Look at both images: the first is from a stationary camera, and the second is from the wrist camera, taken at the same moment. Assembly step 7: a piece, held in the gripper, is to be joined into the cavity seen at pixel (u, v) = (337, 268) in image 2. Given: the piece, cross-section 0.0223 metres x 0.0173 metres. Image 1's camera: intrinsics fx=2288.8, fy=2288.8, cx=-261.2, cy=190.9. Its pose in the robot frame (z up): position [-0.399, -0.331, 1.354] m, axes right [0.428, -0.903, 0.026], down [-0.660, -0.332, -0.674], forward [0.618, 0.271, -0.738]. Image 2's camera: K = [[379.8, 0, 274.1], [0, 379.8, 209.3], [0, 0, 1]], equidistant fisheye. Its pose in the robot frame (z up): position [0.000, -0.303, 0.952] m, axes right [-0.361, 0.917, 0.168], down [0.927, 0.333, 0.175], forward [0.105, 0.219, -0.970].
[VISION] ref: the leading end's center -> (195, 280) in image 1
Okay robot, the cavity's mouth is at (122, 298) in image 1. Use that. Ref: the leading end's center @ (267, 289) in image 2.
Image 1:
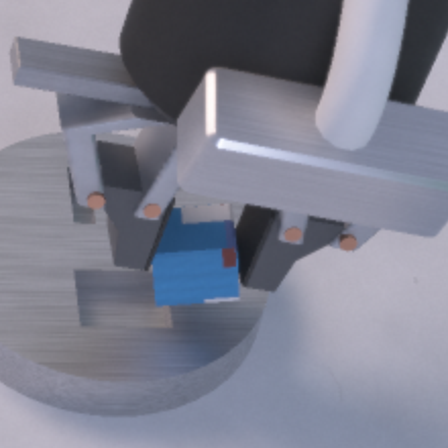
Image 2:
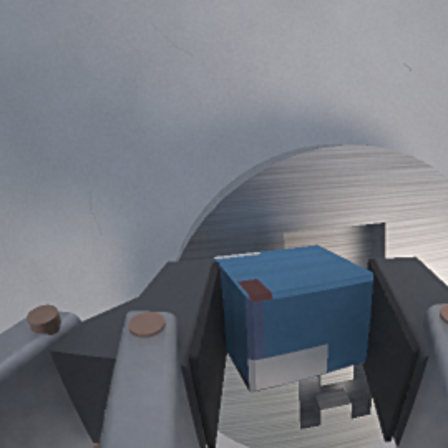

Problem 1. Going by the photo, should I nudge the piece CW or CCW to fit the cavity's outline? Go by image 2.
Nudge it 3° CCW.
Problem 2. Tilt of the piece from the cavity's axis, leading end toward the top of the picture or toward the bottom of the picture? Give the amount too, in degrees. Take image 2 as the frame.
0°
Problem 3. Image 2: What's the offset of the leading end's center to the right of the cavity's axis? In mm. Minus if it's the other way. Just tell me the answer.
-18.4
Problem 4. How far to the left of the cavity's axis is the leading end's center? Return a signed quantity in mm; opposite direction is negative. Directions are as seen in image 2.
18.4
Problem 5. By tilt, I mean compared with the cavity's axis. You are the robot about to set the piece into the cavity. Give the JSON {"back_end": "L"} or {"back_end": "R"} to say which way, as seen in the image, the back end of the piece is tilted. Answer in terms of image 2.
{"back_end": "R"}
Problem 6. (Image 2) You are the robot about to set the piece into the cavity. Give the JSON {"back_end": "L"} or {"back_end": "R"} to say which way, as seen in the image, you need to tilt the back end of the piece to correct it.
{"back_end": "L"}
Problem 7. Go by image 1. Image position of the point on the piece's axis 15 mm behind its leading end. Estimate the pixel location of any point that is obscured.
(192, 245)
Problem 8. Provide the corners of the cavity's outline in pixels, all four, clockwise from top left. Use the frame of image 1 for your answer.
(73, 269), (163, 271), (172, 328), (80, 326)
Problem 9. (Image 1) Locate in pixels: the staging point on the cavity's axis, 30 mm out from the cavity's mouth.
(139, 226)
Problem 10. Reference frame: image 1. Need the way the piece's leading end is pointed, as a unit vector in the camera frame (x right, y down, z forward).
[0.18, 0.67, 0.72]
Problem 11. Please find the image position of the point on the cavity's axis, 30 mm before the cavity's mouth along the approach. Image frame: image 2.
(393, 324)
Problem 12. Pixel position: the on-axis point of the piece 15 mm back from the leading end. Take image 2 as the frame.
(298, 319)
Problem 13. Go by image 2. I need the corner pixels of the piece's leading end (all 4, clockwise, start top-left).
(217, 259), (312, 247), (311, 314), (221, 331)
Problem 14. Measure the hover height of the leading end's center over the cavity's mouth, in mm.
9.2
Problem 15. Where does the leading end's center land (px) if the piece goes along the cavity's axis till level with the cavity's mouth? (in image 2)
(261, 274)
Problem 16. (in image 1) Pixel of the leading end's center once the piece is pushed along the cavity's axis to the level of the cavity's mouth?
(189, 302)
